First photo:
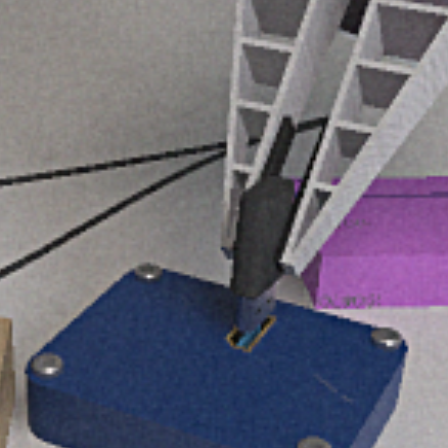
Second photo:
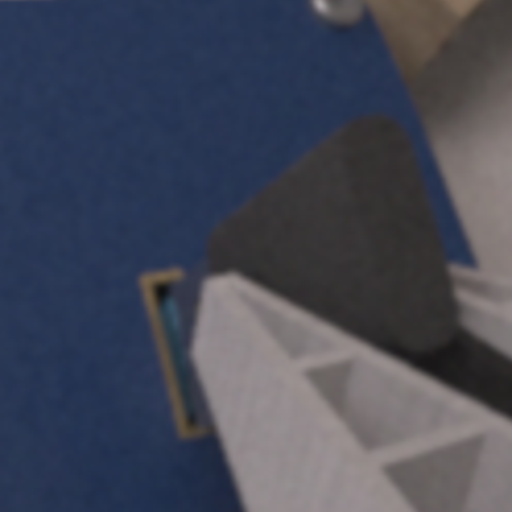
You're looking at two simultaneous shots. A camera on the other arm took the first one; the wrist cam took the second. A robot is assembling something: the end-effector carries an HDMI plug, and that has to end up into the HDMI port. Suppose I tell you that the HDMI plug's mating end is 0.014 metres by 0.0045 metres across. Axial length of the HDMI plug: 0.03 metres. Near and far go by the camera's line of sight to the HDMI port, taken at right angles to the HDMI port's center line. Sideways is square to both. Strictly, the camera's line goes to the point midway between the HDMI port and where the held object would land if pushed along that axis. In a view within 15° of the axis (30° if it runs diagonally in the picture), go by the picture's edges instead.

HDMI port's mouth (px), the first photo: (249, 330)
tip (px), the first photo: (252, 320)
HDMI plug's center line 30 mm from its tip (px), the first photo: (268, 189)
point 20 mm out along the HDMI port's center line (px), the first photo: (257, 249)
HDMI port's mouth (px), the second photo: (192, 350)
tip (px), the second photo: (204, 353)
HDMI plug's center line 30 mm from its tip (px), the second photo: (398, 231)
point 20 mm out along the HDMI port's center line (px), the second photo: (298, 251)
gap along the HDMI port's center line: 0.0019 m
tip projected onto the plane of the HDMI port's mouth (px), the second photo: (195, 361)
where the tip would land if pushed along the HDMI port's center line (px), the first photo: (251, 328)
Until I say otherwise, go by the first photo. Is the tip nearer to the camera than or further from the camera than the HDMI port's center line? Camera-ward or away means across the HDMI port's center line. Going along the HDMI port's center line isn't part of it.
further
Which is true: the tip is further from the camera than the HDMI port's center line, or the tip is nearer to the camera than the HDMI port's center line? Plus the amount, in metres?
further, 0.0011 m
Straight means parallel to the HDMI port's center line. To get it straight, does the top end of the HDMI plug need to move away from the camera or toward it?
Toward
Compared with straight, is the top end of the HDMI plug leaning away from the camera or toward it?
Away
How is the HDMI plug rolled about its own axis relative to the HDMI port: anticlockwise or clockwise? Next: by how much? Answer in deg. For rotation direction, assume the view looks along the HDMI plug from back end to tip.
0 degrees
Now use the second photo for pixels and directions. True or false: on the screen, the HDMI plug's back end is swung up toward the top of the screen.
False
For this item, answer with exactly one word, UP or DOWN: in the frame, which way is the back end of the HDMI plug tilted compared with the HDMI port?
DOWN
